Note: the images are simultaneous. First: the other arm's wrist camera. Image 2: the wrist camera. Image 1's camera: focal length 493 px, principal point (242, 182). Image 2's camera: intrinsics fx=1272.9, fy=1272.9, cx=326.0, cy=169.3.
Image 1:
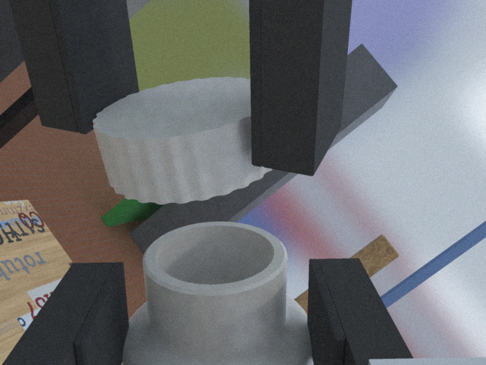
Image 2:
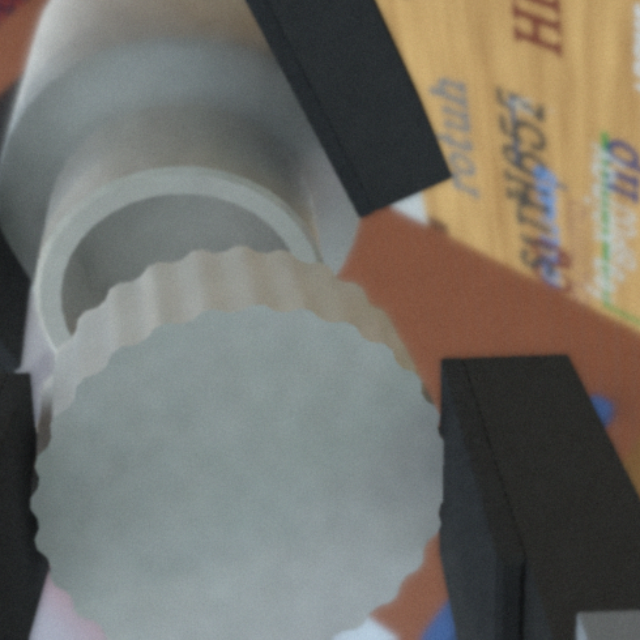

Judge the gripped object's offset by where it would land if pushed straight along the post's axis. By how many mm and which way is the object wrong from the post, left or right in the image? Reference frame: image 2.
5 mm right

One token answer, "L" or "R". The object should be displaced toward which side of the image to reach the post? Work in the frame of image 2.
L

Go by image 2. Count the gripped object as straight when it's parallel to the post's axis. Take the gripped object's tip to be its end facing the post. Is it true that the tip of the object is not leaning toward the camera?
Yes

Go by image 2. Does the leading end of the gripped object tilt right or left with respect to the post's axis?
Left

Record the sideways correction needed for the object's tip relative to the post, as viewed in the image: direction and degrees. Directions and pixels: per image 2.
Right, 3.9°

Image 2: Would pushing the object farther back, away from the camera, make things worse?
Yes

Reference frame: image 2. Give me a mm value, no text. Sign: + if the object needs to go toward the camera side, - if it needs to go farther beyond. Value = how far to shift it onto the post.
1

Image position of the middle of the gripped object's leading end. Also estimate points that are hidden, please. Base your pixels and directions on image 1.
(195, 160)

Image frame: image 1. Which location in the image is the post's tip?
(215, 251)

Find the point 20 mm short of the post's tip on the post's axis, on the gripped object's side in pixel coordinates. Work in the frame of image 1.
(212, 175)

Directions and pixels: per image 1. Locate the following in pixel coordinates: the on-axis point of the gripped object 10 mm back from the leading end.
(187, 121)

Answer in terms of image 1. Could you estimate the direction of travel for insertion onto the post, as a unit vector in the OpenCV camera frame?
[0.01, 0.93, 0.36]

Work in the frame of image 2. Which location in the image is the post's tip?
(182, 298)

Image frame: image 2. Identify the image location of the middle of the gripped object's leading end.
(231, 422)

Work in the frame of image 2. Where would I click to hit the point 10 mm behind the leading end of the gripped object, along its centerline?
(241, 473)

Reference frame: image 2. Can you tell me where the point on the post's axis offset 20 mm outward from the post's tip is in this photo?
(182, 399)

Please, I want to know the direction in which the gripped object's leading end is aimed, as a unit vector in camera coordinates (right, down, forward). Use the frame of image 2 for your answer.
[-0.17, -0.32, 0.93]

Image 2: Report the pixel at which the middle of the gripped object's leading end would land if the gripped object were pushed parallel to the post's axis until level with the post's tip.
(224, 305)

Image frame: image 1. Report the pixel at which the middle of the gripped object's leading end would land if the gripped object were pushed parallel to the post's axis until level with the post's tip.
(199, 245)

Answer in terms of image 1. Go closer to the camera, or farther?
Closer.
